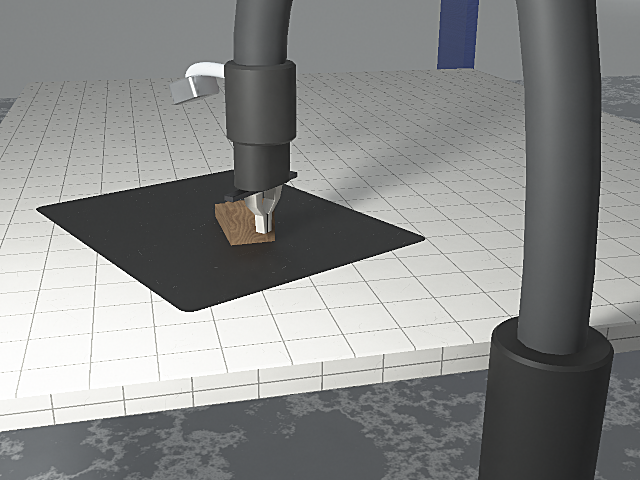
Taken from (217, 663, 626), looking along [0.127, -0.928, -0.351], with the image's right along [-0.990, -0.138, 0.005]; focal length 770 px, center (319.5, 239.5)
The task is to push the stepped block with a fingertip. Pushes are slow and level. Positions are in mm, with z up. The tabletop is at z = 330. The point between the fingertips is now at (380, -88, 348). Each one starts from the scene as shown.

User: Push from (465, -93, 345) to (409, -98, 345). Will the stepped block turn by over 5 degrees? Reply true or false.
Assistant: true

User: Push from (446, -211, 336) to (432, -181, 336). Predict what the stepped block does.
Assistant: It slides along with almost no turn.

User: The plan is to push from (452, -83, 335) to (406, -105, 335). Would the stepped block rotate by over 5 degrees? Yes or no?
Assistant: Yes

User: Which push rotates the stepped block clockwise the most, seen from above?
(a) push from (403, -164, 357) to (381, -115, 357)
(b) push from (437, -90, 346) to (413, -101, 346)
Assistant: (a)

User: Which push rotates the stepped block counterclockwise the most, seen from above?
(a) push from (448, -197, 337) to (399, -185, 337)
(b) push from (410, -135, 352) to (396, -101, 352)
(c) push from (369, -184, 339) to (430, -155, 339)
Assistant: (c)

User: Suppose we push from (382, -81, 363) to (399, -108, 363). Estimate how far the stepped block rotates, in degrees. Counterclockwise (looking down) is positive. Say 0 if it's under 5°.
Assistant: 0
